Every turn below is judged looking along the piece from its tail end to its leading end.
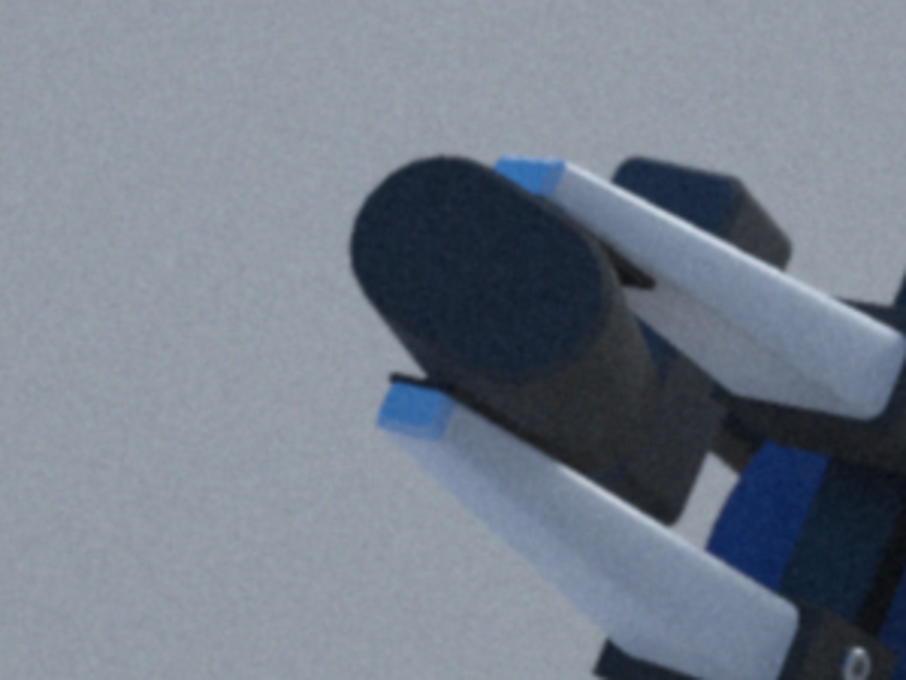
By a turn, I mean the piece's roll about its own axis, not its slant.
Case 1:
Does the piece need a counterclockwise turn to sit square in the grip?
No
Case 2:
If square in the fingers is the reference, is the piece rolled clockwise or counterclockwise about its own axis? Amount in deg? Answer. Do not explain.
Counterclockwise, 12 degrees
